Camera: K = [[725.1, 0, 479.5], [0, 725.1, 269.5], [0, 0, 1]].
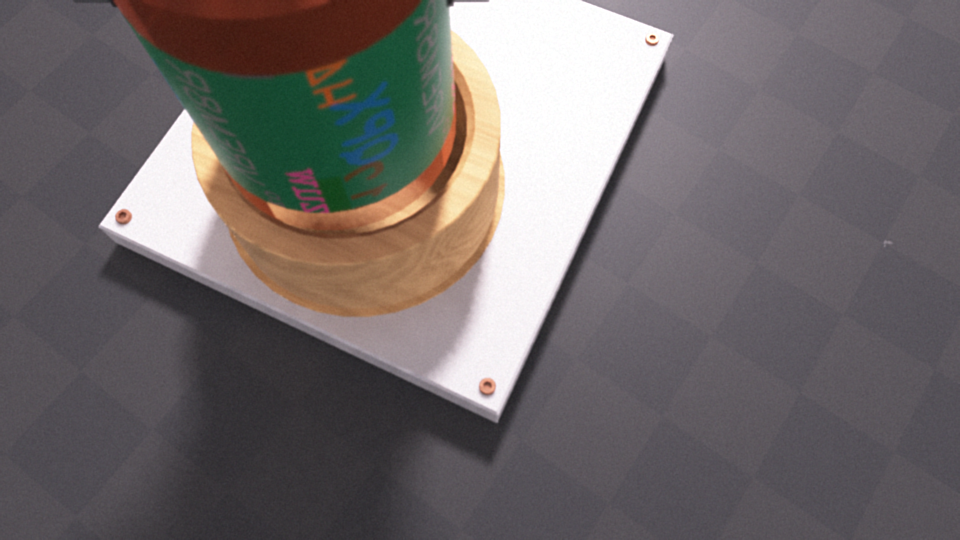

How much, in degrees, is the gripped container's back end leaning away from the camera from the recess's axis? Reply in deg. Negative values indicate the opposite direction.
0

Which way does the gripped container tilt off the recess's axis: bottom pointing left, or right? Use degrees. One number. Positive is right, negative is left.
0

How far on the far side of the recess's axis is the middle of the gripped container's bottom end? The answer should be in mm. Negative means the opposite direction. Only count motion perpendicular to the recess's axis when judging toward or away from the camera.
-4.9

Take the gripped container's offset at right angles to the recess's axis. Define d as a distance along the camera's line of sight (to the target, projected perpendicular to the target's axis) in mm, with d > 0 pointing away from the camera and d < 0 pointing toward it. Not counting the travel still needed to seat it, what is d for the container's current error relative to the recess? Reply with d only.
-4.9
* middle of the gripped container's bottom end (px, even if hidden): (340, 128)
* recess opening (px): (346, 121)
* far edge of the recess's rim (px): (317, 29)
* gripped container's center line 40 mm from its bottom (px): (301, 9)
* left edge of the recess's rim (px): (227, 154)
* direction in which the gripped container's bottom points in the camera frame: [0.00, 0.37, 0.93]
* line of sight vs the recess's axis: 35 degrees
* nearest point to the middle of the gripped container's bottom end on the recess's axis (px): (343, 109)
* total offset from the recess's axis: 5.3 mm
